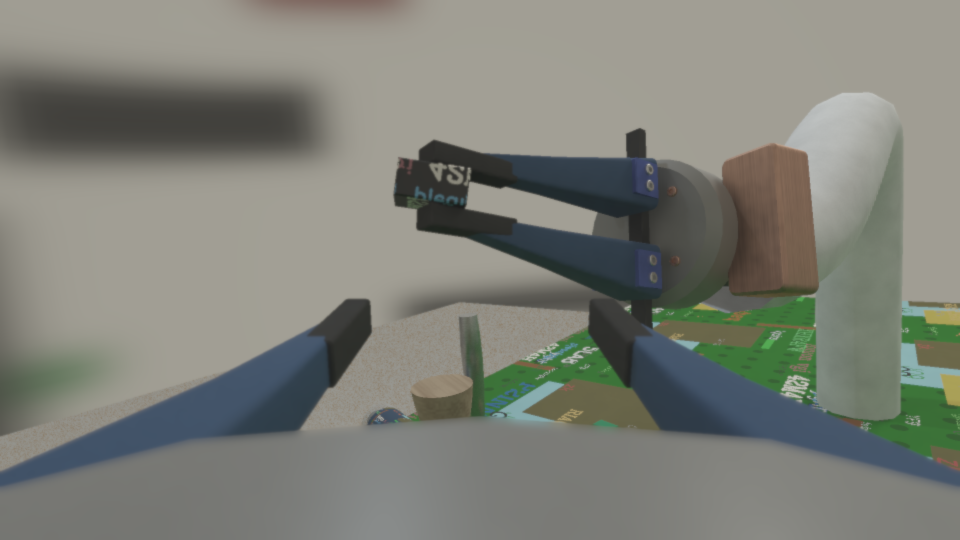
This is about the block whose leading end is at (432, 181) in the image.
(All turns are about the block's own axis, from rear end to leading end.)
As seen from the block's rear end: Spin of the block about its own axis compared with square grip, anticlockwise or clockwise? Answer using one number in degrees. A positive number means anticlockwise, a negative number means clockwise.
5

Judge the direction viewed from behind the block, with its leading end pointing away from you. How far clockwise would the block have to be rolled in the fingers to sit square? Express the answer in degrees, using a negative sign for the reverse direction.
5
